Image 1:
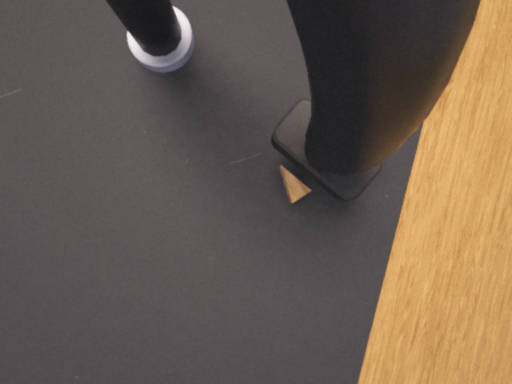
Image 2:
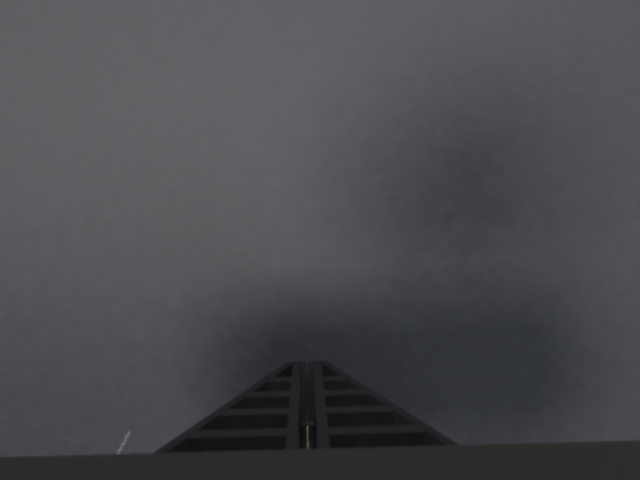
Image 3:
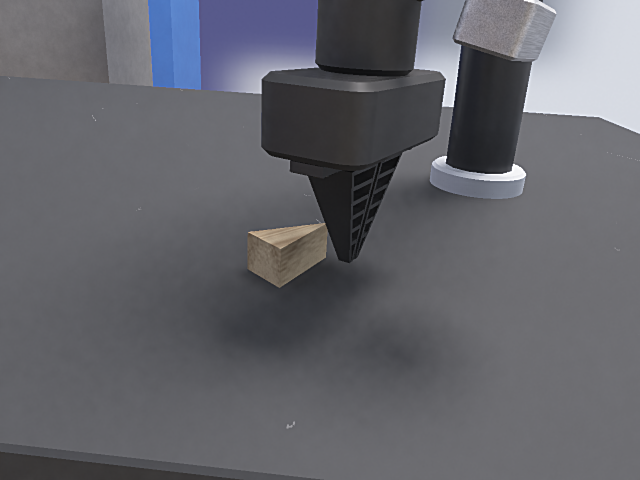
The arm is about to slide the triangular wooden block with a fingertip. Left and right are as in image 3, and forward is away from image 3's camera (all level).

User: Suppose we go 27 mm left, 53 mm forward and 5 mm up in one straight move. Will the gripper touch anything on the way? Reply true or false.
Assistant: true
